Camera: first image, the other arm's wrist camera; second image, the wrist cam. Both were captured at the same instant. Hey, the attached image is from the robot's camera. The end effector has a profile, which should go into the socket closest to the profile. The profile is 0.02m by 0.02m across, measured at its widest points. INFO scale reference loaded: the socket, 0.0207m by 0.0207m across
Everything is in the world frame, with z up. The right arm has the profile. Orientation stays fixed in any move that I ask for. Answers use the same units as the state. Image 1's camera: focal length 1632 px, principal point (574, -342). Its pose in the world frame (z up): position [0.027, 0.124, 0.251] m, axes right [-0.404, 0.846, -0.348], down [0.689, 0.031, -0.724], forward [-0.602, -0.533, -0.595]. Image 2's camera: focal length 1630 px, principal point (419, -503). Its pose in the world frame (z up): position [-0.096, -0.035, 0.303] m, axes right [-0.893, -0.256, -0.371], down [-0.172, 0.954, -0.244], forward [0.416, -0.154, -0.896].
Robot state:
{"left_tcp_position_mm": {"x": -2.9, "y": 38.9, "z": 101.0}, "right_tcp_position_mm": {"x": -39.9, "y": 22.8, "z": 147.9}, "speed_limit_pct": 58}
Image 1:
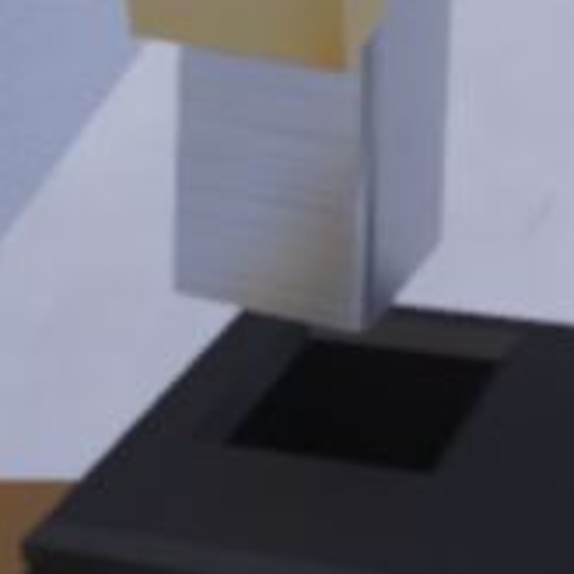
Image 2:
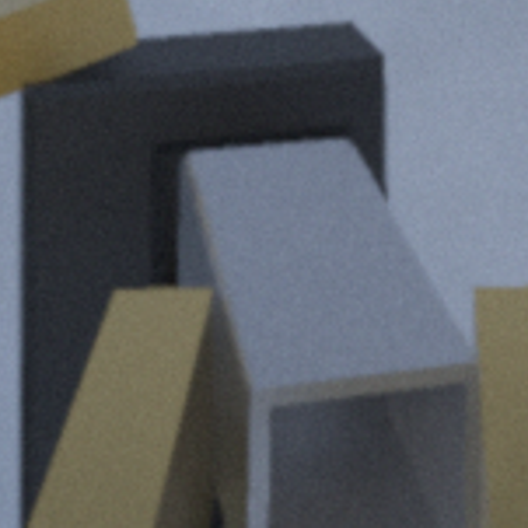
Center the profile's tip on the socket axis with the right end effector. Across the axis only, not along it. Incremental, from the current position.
{"x": -1.3, "y": 4.4, "z": -1.0}
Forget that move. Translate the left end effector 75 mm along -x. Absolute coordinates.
{"x": -77.9, "y": 38.9, "z": 101.0}
